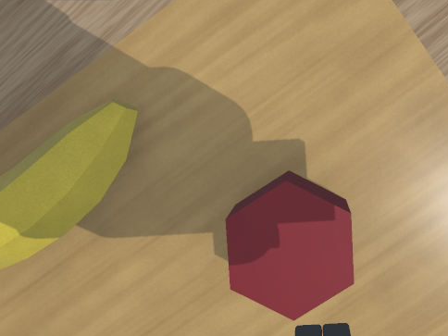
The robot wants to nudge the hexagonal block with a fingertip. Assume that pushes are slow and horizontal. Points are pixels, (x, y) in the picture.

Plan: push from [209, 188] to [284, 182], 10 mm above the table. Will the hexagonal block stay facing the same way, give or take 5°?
No.
